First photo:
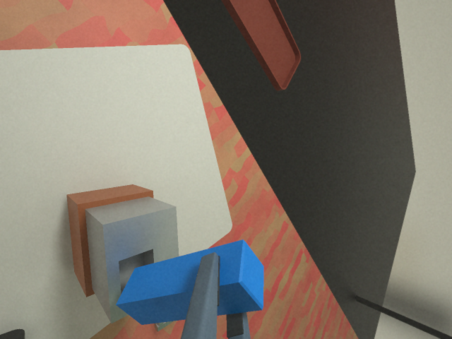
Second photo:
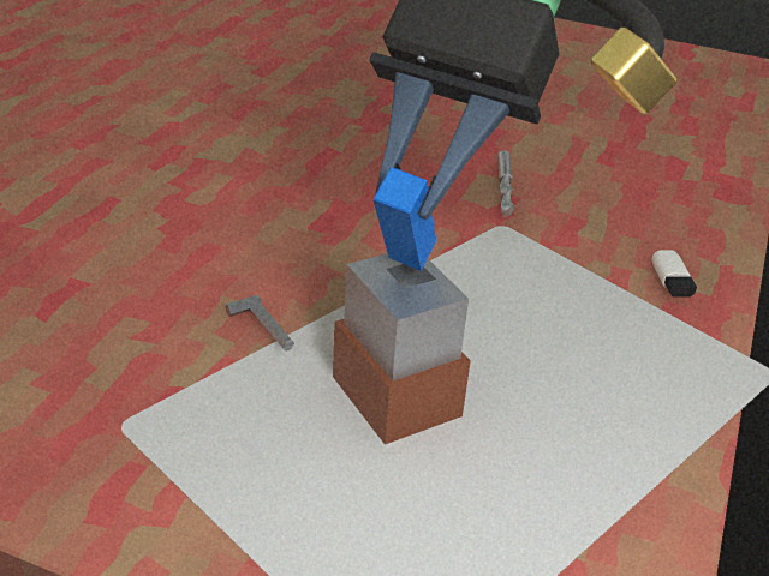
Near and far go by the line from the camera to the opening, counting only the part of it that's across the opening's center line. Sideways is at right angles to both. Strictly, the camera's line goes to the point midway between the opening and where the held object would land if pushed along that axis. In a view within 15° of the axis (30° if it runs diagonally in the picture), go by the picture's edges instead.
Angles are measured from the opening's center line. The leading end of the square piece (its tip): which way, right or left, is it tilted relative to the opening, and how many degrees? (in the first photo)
Left, 32°

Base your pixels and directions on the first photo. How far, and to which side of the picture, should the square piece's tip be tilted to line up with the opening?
32° to the right

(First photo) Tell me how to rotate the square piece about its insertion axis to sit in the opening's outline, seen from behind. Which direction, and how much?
Clockwise, 33 degrees

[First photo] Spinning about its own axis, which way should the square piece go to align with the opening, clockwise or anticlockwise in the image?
It should go clockwise.

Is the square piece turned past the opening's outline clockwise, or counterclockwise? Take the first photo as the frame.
counterclockwise

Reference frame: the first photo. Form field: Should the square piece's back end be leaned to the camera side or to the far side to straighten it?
The back end should be leaned 8° to the far side.

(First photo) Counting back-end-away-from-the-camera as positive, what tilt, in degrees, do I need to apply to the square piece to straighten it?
8 degrees

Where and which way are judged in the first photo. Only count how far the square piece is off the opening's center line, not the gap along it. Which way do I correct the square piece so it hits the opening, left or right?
right

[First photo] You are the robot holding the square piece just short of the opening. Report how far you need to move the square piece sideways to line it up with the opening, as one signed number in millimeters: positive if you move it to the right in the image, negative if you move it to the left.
+9.2 mm

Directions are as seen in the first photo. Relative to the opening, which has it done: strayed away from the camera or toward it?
away
